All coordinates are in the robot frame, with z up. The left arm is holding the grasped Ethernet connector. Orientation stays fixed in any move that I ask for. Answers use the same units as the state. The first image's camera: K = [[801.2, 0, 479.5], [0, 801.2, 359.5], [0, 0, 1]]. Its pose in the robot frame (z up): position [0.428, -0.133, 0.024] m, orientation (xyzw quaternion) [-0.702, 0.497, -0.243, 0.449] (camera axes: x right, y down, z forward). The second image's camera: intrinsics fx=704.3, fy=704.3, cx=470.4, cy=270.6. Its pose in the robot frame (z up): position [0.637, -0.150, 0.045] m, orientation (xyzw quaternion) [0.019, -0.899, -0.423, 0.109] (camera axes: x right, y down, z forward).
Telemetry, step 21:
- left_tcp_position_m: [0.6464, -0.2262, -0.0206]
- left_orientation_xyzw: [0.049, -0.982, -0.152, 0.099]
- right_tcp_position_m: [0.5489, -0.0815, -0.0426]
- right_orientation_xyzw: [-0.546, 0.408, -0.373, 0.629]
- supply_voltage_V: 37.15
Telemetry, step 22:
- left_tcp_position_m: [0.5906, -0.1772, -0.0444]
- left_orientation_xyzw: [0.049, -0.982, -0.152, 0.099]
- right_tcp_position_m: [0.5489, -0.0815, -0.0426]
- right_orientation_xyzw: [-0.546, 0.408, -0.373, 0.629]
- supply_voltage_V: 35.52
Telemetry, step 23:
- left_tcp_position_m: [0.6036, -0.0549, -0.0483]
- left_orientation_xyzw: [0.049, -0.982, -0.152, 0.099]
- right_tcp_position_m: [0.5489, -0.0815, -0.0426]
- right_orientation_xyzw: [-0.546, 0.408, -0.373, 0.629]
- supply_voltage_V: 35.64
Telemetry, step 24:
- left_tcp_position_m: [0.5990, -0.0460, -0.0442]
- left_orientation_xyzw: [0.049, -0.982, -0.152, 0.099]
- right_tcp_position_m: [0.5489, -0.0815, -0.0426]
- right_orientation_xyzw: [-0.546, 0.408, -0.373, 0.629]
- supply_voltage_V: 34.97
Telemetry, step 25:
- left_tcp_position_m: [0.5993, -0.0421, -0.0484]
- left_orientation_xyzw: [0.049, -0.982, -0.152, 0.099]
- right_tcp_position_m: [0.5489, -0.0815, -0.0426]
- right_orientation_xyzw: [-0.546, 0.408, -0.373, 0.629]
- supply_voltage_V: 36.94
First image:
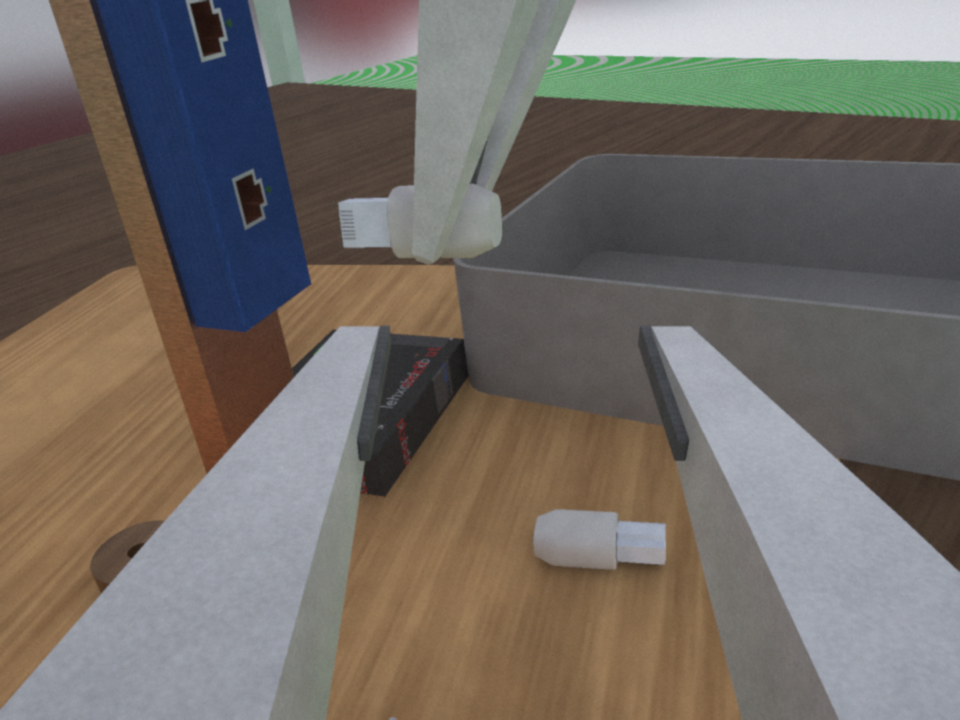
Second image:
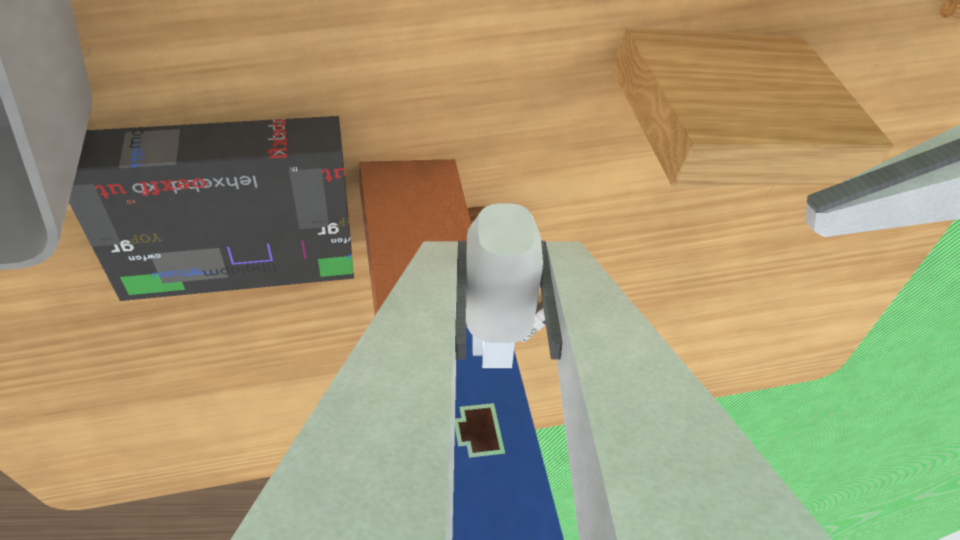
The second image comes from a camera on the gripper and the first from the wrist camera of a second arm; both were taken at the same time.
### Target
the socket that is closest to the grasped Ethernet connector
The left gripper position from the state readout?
[0.5993, -0.0421, -0.0484]
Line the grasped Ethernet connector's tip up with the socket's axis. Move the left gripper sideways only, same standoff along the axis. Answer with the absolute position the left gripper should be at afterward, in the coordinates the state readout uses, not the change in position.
[0.5995, -0.0421, -0.0428]
